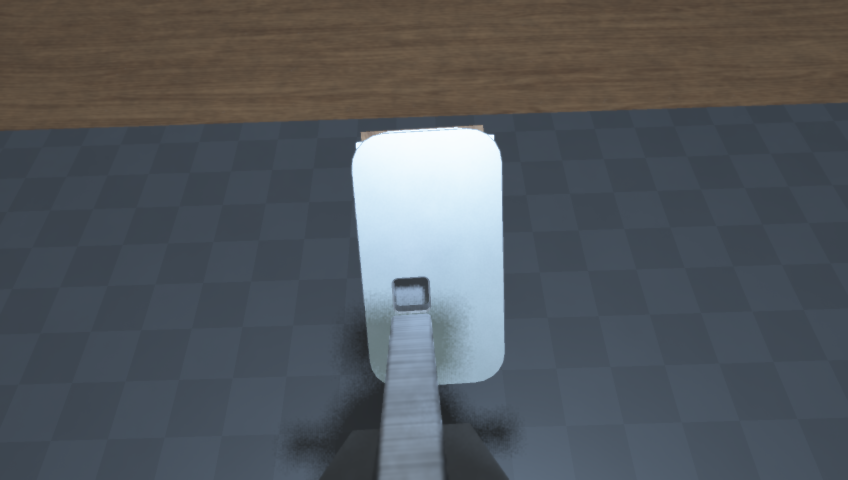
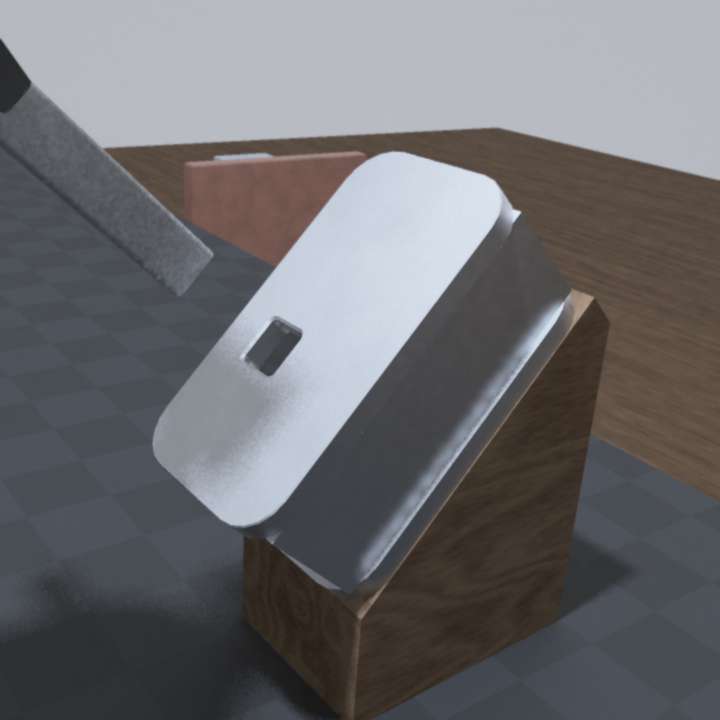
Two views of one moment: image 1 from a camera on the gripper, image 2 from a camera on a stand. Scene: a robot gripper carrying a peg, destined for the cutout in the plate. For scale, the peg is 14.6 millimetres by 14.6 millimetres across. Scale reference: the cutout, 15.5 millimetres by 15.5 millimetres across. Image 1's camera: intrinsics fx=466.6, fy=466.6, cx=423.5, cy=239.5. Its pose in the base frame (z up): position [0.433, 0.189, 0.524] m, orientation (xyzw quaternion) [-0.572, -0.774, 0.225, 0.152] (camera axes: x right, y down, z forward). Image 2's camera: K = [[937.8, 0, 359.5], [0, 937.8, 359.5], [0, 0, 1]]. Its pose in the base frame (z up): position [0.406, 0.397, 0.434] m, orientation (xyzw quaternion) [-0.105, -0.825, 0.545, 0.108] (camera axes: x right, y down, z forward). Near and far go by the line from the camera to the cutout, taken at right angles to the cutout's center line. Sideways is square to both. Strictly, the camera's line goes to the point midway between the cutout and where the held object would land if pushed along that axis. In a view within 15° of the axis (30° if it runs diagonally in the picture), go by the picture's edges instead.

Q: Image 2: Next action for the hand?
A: It's lined up and straight, so push it straight in.
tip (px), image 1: [412, 333]
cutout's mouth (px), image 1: [411, 295]
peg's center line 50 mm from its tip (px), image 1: [412, 415]
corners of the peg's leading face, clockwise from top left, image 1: [391, 315], [431, 313], [433, 349], [393, 352]
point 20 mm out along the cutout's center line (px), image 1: [411, 312]
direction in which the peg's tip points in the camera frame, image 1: [-0.03, -0.24, 0.97]
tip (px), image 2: [183, 268]
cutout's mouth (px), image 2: [271, 346]
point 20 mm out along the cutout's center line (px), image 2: [228, 307]
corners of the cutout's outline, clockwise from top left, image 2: [273, 316], [303, 333], [269, 377], [240, 358]
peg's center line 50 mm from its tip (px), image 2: [37, 136]
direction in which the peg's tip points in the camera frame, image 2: [0.52, 0.51, 0.69]
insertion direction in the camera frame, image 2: [0.52, 0.51, 0.69]
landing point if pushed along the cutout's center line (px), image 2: [271, 346]
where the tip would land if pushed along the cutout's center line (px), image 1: [412, 295]
